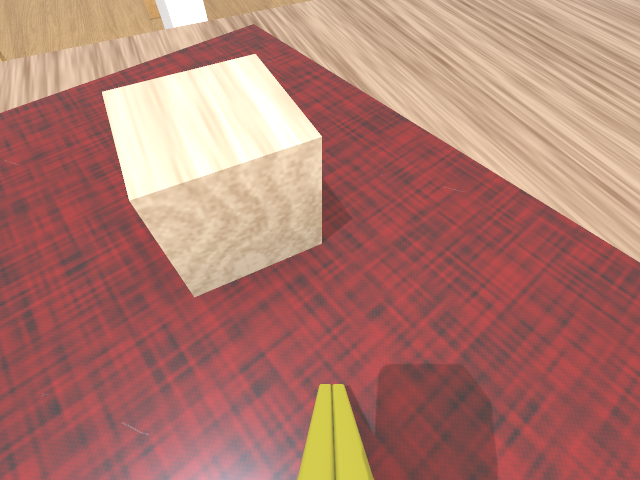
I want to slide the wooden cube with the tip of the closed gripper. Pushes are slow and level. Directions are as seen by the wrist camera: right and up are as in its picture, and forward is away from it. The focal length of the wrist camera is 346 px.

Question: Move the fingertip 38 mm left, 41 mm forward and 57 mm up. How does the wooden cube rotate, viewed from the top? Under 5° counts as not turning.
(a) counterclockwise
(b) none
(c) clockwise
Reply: b
